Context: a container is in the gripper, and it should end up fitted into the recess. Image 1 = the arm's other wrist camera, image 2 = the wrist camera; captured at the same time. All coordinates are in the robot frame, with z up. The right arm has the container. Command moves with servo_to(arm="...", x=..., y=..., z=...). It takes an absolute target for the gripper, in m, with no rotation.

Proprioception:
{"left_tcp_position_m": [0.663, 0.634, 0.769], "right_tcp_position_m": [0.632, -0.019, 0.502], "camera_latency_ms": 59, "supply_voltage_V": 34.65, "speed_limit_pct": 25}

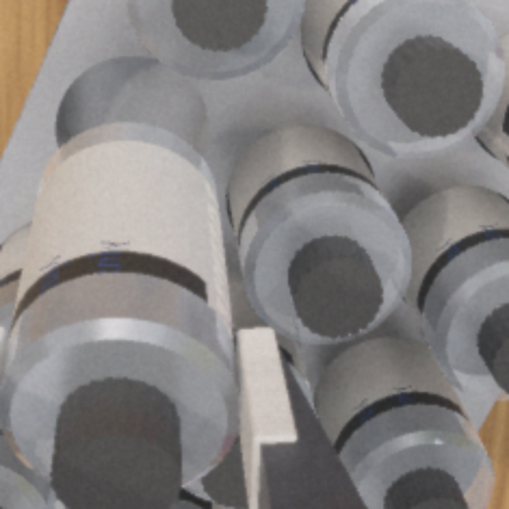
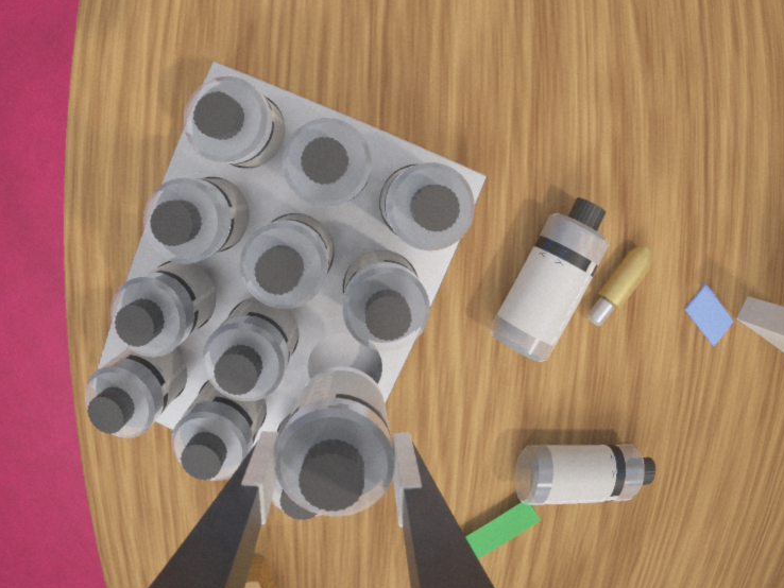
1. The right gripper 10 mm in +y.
servo_to(arm="right", x=0.632, y=-0.009, z=0.502)
